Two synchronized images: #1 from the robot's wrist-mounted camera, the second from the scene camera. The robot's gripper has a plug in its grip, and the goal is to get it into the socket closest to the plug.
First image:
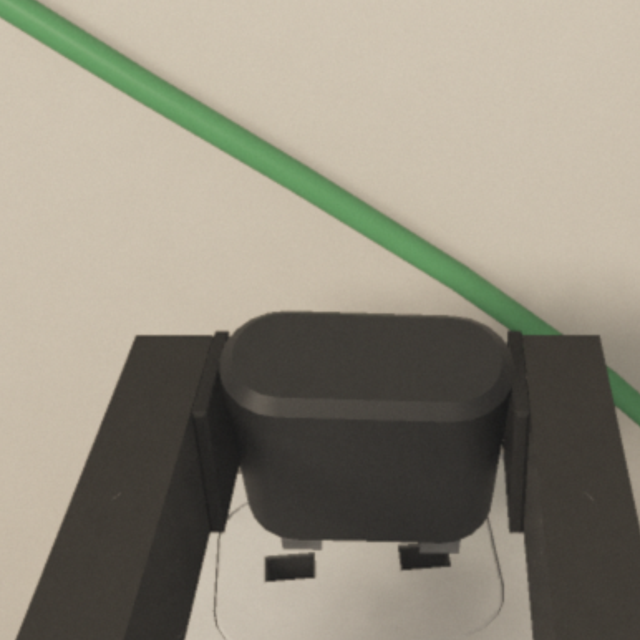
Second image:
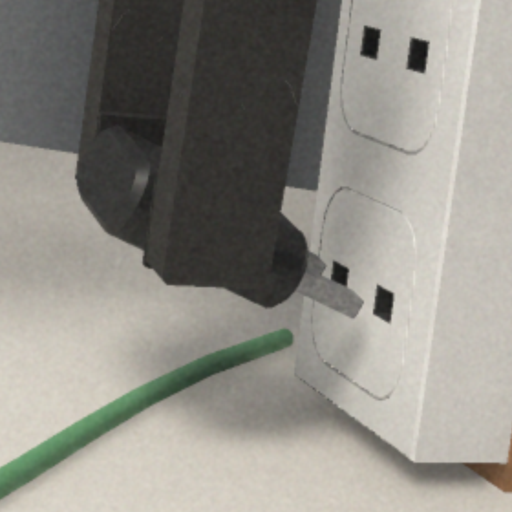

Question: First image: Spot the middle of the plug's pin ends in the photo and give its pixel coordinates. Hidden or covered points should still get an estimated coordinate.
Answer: (371, 541)
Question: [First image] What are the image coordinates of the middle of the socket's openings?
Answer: (357, 561)
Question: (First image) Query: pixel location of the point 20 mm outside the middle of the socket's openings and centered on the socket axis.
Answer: (352, 467)
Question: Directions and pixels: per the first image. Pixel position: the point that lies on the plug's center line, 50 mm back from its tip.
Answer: (367, 370)
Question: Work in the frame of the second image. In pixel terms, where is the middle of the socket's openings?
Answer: (360, 291)
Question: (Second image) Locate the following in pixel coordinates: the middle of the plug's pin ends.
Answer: (336, 286)
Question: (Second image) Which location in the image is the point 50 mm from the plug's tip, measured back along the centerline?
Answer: (119, 181)
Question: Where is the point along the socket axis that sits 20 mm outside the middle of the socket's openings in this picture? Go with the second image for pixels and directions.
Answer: (266, 286)
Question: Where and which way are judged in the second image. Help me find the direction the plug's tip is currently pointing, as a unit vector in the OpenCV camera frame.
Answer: [0.82, 0.38, 0.44]
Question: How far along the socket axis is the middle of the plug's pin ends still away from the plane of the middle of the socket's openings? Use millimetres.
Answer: 4.3 mm
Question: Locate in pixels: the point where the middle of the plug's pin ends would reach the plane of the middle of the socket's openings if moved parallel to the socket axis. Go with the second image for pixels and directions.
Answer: (356, 287)
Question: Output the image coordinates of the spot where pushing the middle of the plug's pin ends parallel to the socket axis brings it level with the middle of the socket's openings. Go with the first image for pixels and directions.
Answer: (372, 560)
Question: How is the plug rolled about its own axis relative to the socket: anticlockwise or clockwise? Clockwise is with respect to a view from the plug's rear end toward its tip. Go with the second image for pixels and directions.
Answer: clockwise
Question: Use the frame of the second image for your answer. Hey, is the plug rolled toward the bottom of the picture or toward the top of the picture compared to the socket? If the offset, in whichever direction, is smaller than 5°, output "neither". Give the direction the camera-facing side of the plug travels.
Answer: down
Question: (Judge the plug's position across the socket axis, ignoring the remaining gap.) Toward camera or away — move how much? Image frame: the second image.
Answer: 2.4 mm toward the camera.
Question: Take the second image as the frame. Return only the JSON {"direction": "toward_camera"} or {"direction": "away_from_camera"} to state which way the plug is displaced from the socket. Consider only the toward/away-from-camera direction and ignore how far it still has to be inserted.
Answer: {"direction": "away_from_camera"}
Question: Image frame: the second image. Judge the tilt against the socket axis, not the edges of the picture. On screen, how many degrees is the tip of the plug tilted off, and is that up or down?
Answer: 20.7°, down
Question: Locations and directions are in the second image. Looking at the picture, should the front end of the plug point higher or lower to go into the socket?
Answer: higher
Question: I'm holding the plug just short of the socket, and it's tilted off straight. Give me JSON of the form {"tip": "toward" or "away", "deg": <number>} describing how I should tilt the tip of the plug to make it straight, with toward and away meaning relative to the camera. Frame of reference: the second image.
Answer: {"tip": "toward", "deg": 4.7}
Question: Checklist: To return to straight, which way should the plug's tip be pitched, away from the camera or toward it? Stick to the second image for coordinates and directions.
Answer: The tip should be pitched 4.7° toward the camera.
